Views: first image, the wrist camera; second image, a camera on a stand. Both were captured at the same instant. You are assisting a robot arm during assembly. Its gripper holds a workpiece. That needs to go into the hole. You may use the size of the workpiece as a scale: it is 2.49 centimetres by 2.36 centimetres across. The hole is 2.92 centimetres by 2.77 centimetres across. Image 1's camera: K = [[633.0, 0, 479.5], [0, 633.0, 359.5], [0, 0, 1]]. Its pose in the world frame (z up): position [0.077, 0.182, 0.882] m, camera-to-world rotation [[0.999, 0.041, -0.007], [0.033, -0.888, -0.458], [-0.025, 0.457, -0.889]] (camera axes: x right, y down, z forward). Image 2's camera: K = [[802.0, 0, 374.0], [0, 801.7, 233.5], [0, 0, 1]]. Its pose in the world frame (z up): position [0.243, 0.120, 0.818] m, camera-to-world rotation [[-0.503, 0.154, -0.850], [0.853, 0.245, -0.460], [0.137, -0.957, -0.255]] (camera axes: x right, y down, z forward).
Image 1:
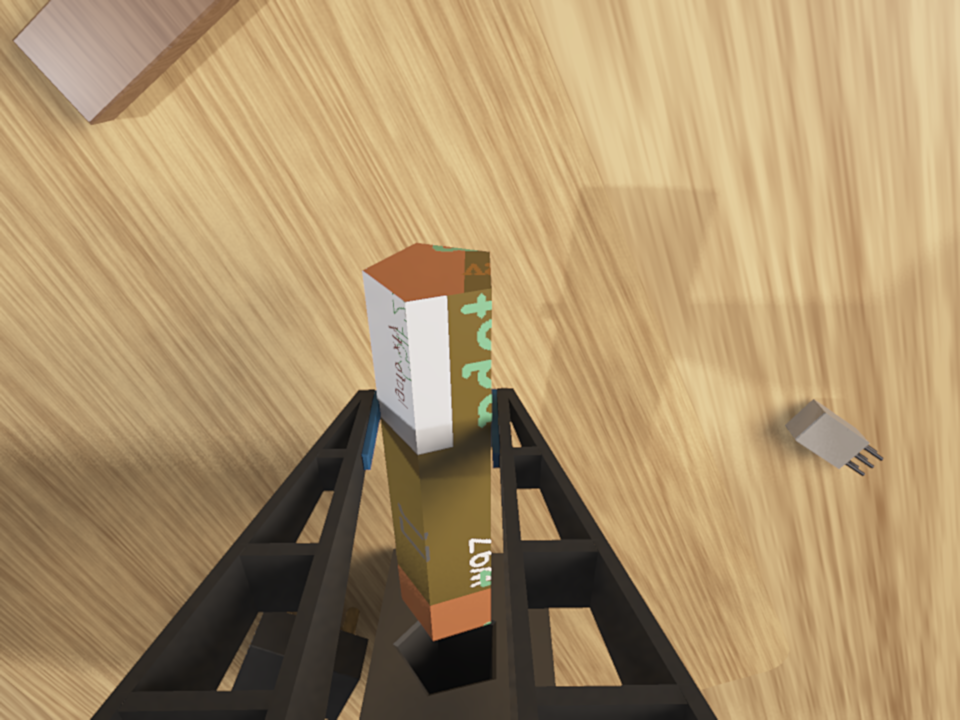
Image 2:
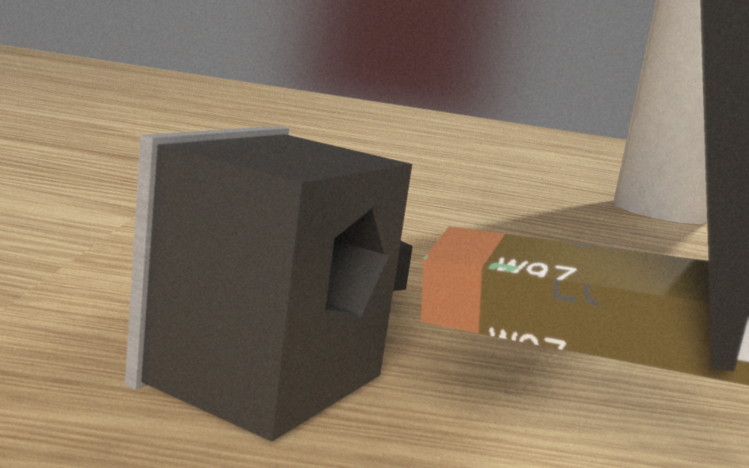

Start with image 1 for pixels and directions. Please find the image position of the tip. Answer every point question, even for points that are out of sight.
(450, 597)

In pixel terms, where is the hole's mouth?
(450, 646)

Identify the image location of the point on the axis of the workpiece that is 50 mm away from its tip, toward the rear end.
(443, 459)

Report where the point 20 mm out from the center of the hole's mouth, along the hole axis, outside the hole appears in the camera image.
(450, 597)

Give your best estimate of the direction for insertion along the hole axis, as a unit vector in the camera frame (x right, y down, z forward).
[-0.03, 0.89, 0.46]

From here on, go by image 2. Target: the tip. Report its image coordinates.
(440, 279)

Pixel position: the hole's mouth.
(358, 266)

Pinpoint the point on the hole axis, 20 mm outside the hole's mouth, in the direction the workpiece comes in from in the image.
(427, 287)

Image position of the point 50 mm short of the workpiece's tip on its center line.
(654, 314)

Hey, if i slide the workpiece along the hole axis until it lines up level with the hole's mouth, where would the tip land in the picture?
(359, 254)

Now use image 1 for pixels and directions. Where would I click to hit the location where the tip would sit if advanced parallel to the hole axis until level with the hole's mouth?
(449, 655)

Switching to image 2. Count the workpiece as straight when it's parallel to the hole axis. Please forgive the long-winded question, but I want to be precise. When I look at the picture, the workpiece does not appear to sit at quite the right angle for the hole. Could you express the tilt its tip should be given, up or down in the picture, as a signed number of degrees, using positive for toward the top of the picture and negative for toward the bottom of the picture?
+7.0°

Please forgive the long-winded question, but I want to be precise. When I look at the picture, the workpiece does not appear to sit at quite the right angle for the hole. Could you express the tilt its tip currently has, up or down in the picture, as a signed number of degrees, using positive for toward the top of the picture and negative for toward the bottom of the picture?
-7.0°

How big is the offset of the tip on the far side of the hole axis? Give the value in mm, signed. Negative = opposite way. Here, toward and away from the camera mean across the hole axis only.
-1

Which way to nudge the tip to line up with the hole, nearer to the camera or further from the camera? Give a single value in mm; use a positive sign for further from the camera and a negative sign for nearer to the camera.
1

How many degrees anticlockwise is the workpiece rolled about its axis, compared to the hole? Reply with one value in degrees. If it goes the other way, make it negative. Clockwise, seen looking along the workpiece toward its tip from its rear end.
2.1

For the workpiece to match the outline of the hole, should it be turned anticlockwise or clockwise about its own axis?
Clockwise

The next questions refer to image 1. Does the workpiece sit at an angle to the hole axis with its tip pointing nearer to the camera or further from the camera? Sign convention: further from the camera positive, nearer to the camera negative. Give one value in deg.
6.5

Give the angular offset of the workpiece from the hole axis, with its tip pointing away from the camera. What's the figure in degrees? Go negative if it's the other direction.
6.5
